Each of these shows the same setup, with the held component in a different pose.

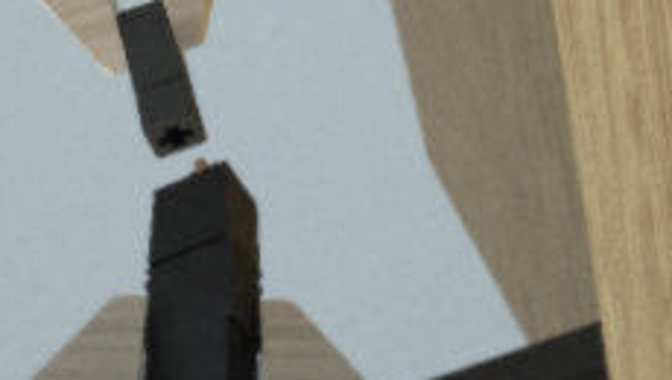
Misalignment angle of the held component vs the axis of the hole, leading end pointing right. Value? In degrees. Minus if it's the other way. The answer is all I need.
12
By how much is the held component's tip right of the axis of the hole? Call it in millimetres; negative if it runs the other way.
2.9
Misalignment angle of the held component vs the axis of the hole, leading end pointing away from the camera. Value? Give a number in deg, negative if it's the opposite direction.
16
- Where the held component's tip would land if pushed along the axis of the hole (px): (193, 123)

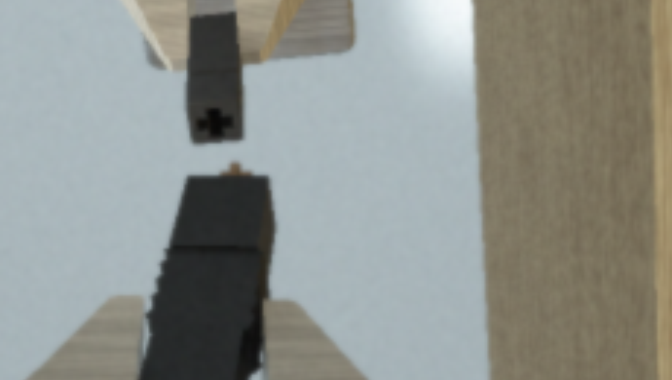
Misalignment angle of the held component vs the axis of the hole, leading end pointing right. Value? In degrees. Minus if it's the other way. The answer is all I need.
9
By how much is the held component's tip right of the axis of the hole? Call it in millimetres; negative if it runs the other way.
3.1
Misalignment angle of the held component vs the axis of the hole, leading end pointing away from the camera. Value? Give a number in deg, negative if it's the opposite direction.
1
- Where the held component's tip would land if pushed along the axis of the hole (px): (236, 121)

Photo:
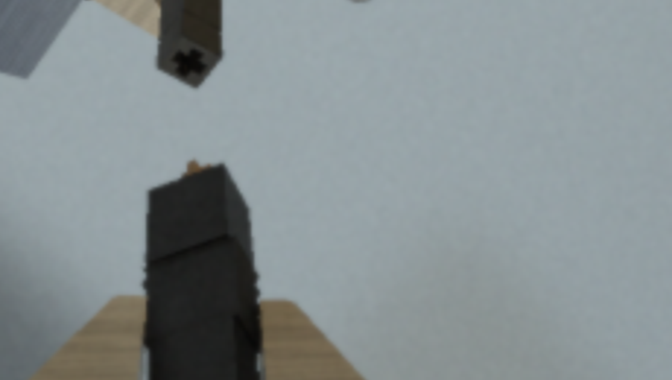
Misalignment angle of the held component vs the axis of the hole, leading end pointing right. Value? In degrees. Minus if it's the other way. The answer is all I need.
-2
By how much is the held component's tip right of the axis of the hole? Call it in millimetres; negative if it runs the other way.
1.6
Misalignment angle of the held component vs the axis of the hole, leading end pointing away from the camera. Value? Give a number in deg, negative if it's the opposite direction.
1
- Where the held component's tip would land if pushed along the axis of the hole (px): (199, 67)

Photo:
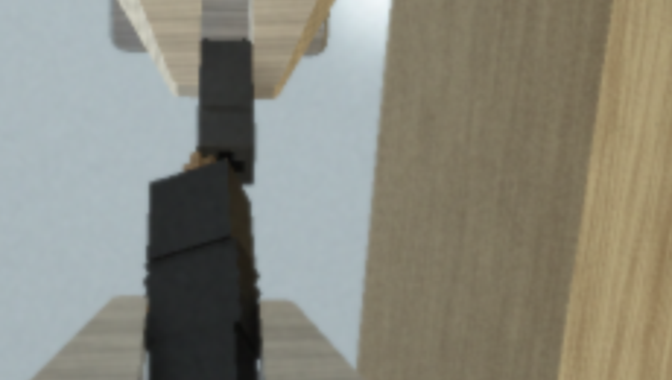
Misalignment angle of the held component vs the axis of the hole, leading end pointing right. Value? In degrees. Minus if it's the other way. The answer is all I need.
-2
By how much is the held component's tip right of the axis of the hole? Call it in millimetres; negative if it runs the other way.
-3.4
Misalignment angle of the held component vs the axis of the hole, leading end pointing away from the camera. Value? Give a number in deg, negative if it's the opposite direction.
0
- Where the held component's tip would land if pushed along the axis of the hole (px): (200, 161)

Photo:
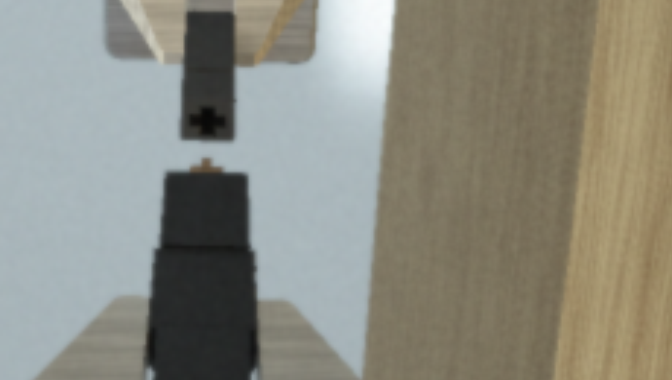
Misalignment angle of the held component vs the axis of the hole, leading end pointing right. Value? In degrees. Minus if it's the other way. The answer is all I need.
0
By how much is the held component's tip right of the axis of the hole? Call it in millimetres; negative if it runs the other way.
0.0
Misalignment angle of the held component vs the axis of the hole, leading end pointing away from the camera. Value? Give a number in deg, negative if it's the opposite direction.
0
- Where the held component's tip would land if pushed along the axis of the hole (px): (207, 121)
